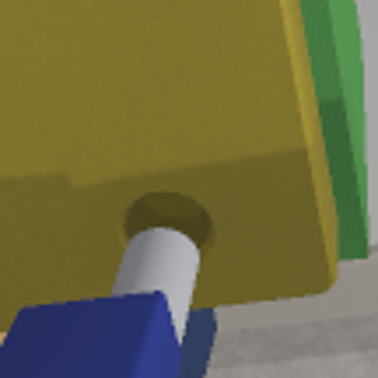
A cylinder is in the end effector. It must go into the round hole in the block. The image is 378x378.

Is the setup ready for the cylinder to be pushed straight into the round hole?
Yes. It's lined up and straight, so push it straight in.

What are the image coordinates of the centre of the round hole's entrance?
[166, 231]

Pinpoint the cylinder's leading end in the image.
[162, 257]

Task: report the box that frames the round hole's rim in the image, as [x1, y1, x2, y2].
[123, 196, 208, 264]

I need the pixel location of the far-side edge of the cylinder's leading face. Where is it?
[155, 284]

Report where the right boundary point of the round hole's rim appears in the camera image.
[207, 239]

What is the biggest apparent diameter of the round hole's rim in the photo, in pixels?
85 px

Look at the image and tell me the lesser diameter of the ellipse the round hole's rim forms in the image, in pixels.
67 px

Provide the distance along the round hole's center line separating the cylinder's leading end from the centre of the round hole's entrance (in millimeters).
3.0 mm

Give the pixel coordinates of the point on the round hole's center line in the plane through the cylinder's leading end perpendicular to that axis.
[160, 252]

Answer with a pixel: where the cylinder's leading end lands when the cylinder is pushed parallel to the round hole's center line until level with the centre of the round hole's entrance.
[168, 235]

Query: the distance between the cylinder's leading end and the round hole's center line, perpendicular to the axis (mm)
0.6 mm
